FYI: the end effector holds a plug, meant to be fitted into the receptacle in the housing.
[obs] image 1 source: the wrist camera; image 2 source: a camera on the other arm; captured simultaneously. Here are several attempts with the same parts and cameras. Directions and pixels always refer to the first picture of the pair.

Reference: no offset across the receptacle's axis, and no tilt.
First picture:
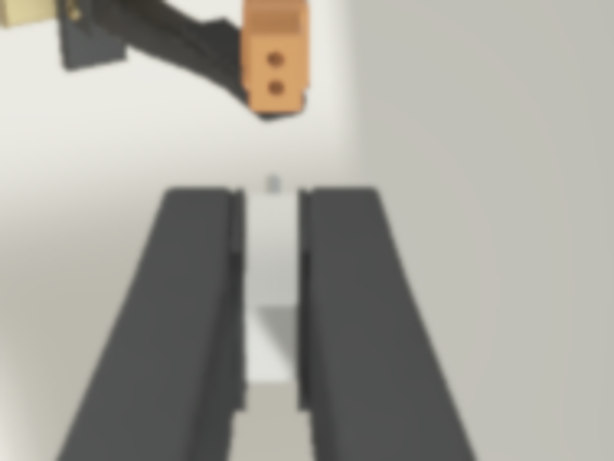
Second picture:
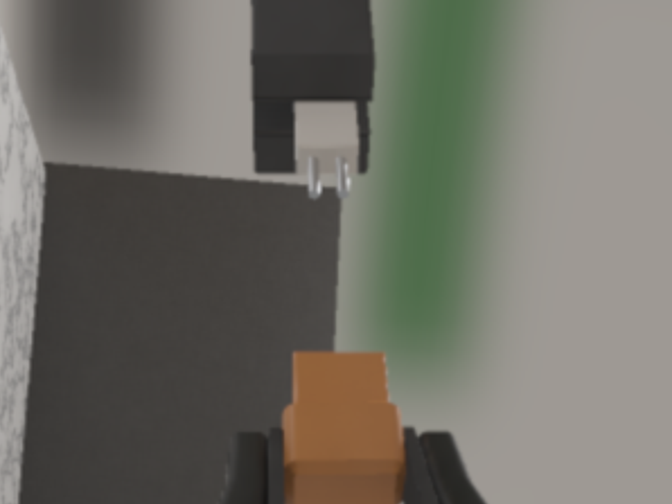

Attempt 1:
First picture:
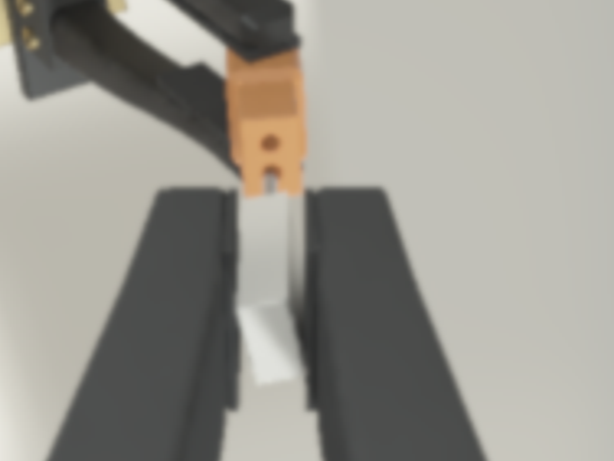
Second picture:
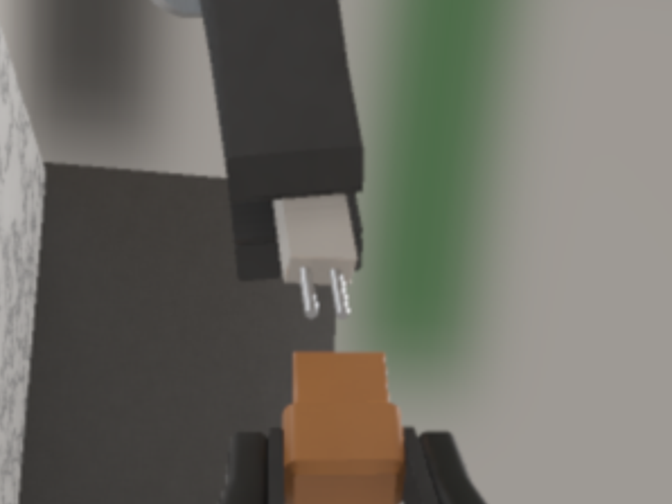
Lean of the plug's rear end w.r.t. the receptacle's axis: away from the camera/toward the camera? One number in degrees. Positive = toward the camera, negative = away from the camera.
5

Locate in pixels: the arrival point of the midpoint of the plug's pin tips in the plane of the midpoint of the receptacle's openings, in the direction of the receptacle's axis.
(269, 151)

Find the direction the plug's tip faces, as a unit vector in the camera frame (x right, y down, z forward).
[0.00, -0.53, 0.85]

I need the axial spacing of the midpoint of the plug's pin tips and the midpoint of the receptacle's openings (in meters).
0.0122 m
